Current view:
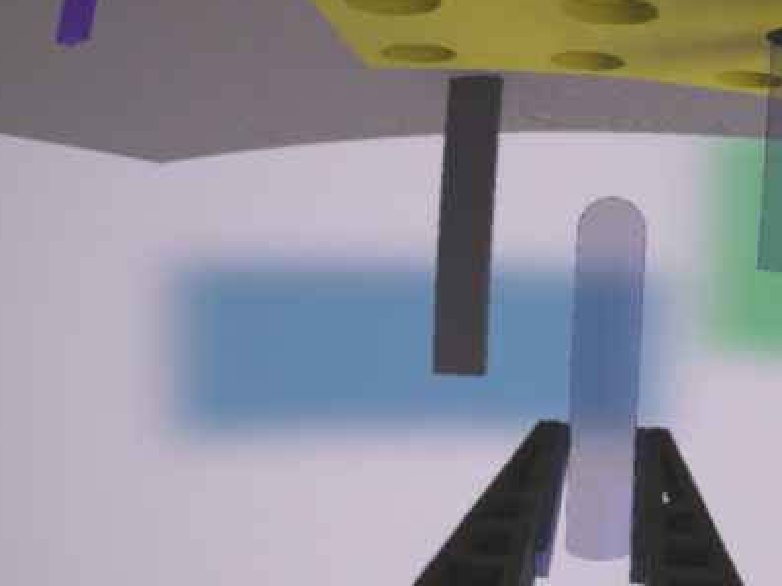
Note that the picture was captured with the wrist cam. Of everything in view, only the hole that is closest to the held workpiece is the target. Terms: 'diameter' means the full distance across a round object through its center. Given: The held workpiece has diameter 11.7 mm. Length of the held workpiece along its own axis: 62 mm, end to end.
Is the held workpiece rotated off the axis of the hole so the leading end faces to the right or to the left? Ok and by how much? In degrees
0.8 degrees left

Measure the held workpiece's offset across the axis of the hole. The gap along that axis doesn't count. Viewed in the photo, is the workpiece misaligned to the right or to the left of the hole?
Right

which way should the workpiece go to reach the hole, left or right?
left

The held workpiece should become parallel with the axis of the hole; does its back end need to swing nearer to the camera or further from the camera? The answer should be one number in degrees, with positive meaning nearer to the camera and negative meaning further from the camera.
-5.0

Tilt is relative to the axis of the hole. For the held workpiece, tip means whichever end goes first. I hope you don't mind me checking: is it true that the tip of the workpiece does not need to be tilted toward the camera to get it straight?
No

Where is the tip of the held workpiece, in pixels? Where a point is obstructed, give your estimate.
(613, 197)

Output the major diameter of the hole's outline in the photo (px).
77

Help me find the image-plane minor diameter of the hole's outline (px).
19

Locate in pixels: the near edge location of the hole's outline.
(586, 51)

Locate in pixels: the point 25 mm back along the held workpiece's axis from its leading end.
(606, 343)

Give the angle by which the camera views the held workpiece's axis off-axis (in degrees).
81.1

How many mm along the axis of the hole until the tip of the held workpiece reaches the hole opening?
24.0 mm

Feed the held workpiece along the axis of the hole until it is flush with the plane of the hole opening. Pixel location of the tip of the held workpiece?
(622, 62)

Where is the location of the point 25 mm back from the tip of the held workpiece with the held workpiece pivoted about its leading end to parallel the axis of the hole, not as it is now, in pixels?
(604, 341)
